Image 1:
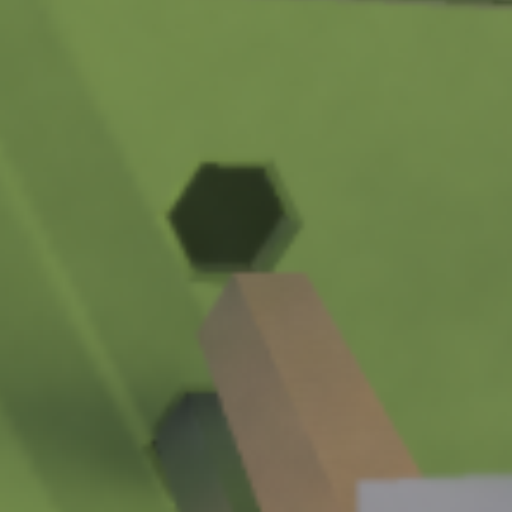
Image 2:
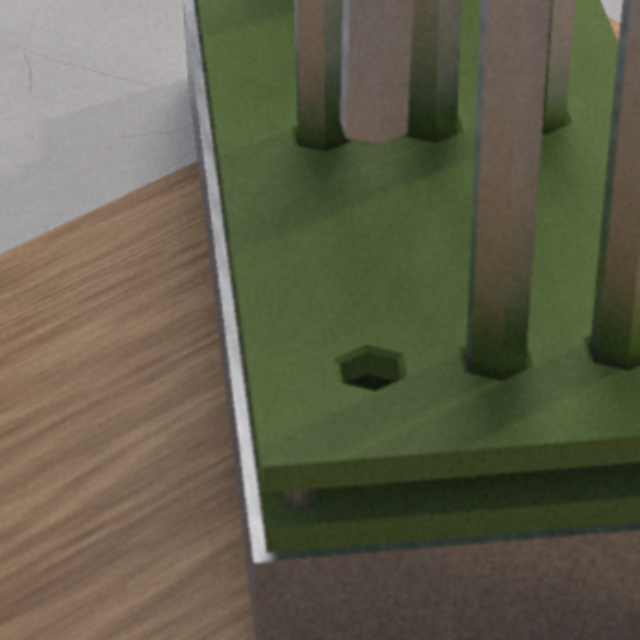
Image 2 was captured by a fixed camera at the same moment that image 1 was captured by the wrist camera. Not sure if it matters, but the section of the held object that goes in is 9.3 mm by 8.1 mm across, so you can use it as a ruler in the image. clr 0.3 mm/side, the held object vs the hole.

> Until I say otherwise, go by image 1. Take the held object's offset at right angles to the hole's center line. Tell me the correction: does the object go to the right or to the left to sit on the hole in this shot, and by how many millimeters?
To the right, 2 millimeters
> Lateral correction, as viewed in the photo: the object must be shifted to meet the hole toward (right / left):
Right
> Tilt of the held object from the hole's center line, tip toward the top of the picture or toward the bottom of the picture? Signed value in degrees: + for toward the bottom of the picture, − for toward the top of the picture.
-2
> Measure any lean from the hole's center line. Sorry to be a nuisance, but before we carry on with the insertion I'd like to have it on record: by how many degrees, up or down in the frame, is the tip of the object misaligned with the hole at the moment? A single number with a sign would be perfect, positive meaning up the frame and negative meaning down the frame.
+2°
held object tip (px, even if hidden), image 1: (267, 331)
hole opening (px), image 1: (229, 220)
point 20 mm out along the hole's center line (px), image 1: (260, 271)
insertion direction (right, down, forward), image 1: [0.00, -0.14, 0.99]
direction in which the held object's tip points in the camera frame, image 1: [0.00, -0.17, 0.99]
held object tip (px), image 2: (373, 130)
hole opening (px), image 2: (370, 367)
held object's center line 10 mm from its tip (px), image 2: (375, 59)
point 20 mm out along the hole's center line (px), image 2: (370, 249)
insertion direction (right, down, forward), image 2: [0.04, 0.70, 0.71]
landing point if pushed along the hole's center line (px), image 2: (372, 375)
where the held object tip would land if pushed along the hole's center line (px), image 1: (206, 219)
